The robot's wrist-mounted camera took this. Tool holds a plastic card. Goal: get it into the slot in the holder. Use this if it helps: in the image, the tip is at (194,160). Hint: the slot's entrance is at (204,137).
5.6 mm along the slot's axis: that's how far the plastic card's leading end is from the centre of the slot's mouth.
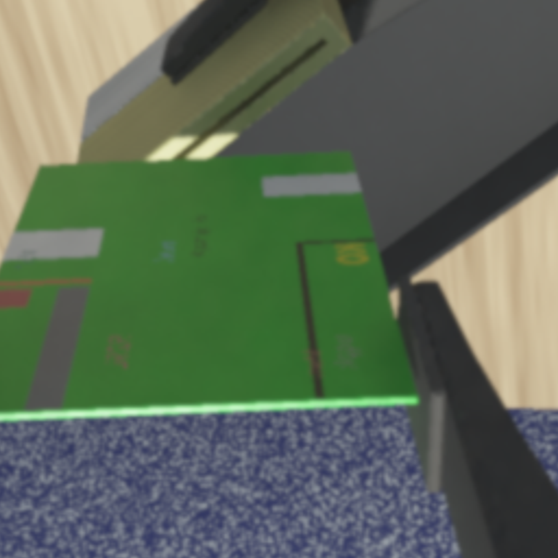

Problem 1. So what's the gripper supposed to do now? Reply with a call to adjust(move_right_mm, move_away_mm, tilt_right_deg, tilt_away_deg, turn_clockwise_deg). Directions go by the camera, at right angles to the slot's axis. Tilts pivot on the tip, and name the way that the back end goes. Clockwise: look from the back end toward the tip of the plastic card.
adjust(1.8, -1.7, 2, 6, -38)
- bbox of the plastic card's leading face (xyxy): [47, 151, 342, 169]
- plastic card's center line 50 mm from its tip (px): (186,278)
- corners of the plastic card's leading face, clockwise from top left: (47,164), (342,151), (342,156), (48,169)
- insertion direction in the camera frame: [-0.03, -0.50, 0.86]
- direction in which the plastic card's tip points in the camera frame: [0.00, -0.41, 0.91]
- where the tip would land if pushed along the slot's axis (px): (194,146)
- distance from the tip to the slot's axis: 0.0025 m
